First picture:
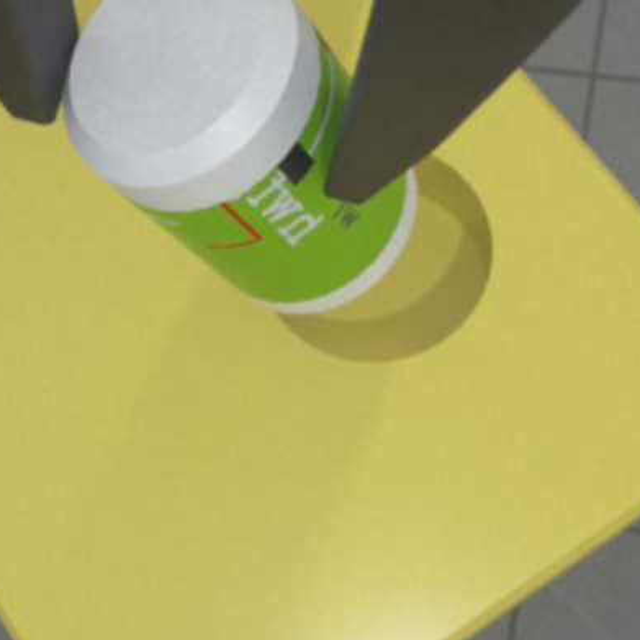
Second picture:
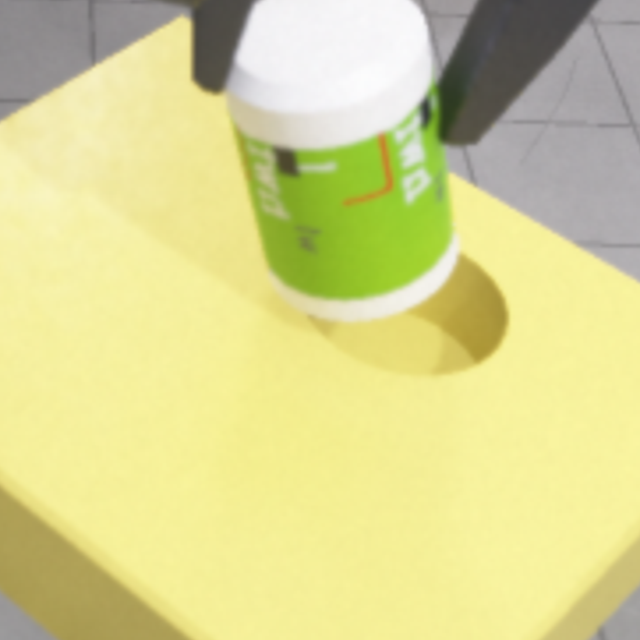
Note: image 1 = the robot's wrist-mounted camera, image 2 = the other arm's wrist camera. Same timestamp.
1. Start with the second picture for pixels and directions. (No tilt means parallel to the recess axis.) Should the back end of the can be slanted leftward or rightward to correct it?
It should be slanted rightward.
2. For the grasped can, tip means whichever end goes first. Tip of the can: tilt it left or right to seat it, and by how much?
Left by 17.7°
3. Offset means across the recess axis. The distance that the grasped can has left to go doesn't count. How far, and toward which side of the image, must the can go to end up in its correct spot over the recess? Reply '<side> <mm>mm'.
right 5.6mm
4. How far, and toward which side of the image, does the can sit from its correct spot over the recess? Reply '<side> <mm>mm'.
left 5.6mm
